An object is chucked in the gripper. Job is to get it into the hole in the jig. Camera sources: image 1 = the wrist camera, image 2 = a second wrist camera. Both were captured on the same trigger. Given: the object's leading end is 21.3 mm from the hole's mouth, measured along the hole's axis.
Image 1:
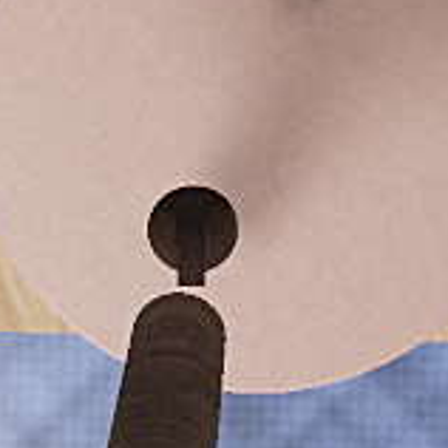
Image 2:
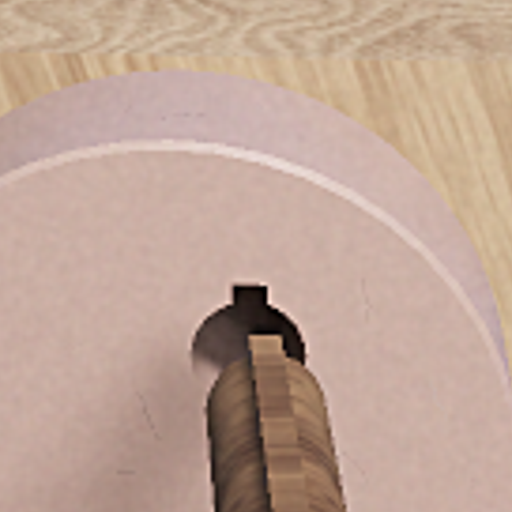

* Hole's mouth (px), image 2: (248, 356)
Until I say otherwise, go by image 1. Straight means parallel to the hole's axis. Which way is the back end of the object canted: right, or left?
It's canted left.
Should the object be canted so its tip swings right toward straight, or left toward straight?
Left
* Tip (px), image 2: (265, 408)
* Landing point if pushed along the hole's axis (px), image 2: (269, 309)
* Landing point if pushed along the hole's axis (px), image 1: (175, 267)
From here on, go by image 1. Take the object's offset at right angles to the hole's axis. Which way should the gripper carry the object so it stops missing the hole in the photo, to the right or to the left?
It should carry it to the right.
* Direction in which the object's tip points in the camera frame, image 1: [0.06, -0.34, 0.94]
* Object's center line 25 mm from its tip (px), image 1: (164, 437)
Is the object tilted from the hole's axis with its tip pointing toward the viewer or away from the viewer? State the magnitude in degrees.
0°
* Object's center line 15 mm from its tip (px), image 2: (277, 491)
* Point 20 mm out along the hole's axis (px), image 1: (198, 290)
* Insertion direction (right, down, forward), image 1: [0.00, -0.34, 0.94]
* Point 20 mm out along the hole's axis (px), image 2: (242, 453)
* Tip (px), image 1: (179, 336)
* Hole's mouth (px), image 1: (192, 229)
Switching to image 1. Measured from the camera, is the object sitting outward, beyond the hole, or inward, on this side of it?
Outward
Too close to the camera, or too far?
Too far.
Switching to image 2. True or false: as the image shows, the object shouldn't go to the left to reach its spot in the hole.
False
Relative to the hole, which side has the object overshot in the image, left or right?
Right
